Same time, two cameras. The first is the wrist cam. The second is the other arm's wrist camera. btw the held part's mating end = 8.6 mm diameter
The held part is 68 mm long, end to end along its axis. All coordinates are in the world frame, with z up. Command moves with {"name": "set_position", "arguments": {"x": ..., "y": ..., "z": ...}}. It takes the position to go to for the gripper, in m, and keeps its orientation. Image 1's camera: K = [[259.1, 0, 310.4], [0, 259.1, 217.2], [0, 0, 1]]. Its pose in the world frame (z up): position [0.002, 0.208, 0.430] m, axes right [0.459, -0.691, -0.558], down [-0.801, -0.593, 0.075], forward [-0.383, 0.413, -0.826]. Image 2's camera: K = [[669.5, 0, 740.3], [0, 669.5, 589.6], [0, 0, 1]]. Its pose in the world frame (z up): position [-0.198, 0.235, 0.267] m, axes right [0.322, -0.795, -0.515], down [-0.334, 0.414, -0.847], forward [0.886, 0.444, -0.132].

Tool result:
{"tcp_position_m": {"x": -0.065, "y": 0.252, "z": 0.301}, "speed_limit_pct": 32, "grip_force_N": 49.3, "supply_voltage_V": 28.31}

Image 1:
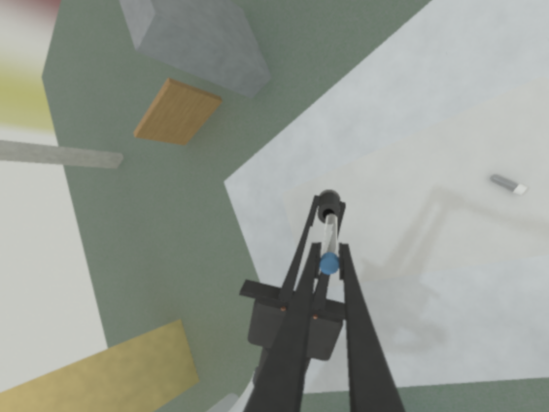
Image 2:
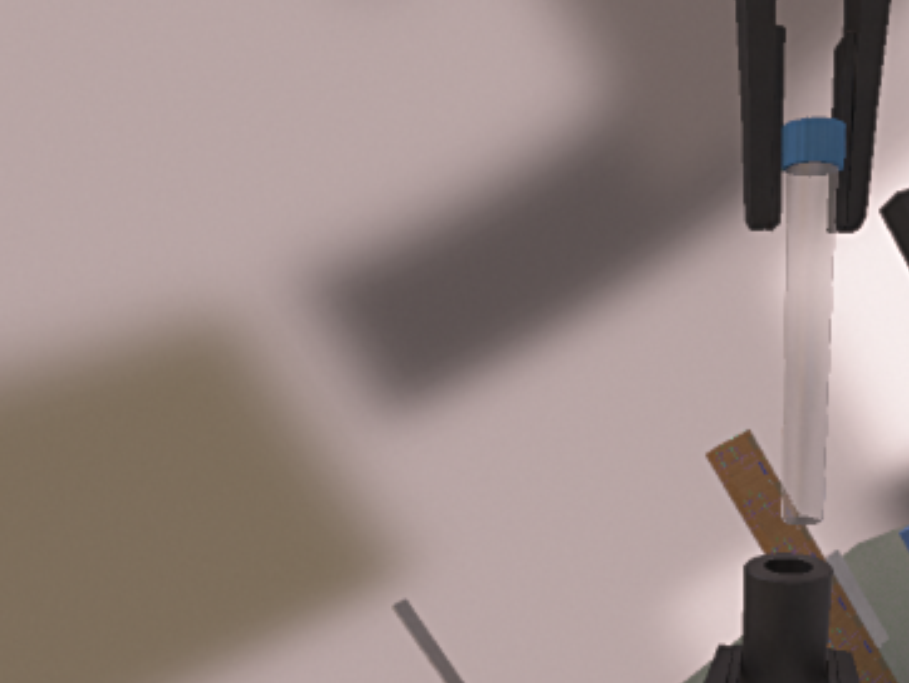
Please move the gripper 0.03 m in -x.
{"name": "set_position", "arguments": {"x": -0.095, "y": 0.252, "z": 0.301}}
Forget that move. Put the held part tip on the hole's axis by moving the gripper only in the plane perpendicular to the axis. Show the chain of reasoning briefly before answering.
Now at {"x": -0.065, "y": 0.252, "z": 0.301}
Move by {"x": -0.001, "y": 0.002, "z": 0.001}
x: -0.065 - 0.001 = -0.066
y: 0.252 + 0.002 = 0.254
z: 0.301 + 0.001 = 0.302
Answer: {"name": "set_position", "arguments": {"x": -0.066, "y": 0.254, "z": 0.302}}
